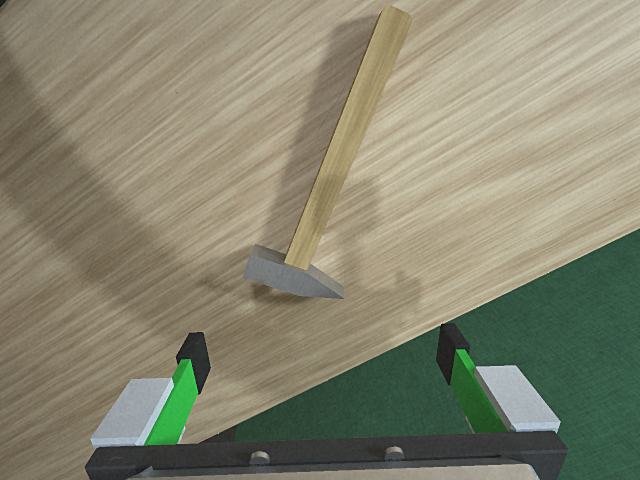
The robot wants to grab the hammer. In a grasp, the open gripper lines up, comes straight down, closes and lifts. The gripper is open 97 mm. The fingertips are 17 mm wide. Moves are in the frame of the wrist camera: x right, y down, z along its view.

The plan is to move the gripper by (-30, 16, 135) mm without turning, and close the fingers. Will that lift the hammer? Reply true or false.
false

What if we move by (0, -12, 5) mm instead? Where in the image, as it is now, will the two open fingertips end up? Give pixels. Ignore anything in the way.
(211, 320) and (433, 312)

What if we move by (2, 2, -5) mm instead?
(208, 359) and (447, 350)

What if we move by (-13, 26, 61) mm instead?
(221, 358) and (379, 352)

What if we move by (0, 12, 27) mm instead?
(226, 355) and (418, 348)

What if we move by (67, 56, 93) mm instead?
(347, 384) and (482, 379)

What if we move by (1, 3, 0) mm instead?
(209, 356) and (439, 348)

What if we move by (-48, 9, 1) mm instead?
(95, 370) and (323, 362)

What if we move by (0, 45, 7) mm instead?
(213, 446) and (432, 438)
